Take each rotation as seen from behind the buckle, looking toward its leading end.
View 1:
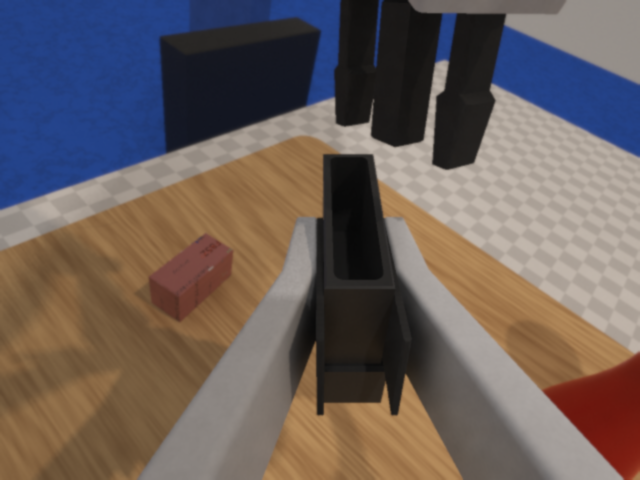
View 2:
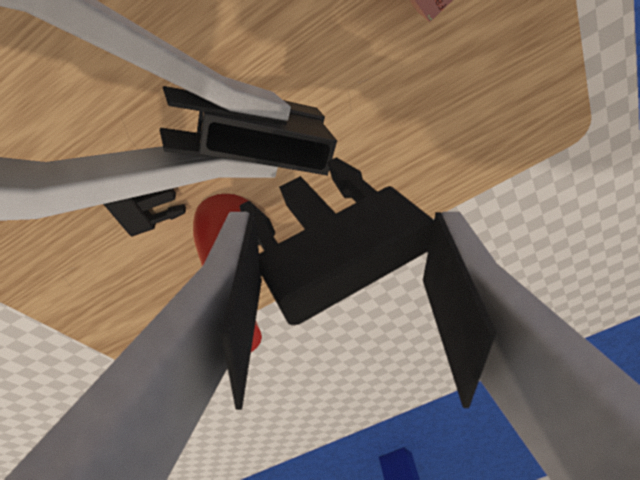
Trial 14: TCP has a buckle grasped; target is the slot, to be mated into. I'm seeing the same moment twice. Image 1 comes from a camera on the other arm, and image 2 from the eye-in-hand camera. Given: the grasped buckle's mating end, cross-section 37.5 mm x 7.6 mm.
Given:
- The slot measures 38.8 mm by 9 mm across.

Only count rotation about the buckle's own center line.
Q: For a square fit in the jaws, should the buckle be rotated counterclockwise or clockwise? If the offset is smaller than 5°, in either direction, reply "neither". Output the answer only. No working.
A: clockwise
